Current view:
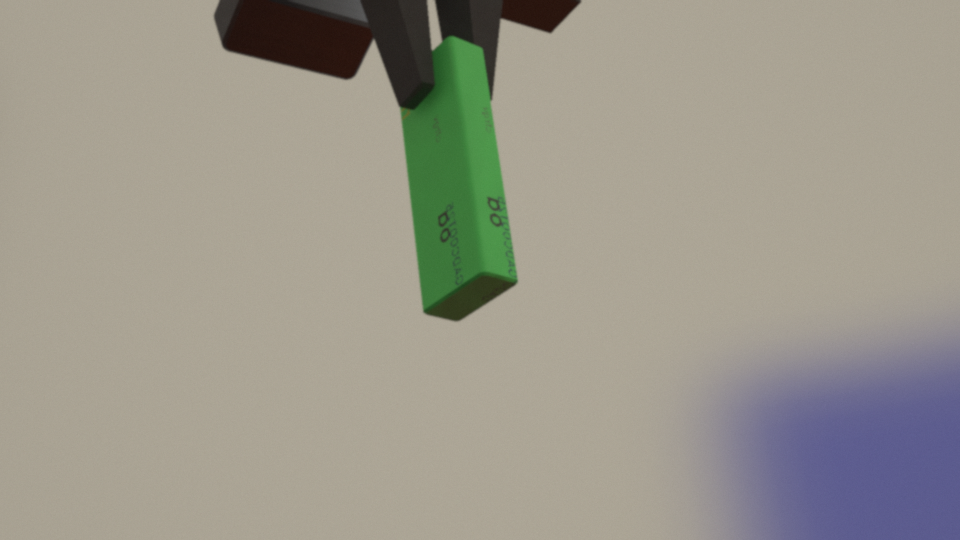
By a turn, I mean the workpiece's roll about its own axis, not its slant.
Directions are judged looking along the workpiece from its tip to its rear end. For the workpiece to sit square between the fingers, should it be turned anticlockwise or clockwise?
Anticlockwise
